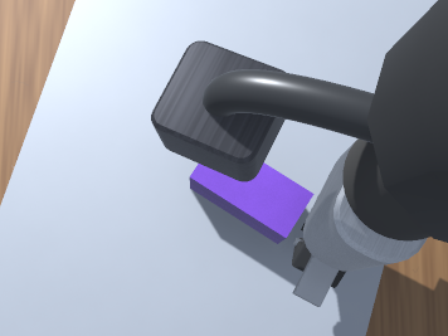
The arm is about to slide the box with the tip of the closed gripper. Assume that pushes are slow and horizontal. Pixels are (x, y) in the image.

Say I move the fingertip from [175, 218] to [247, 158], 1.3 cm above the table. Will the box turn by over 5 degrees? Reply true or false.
true
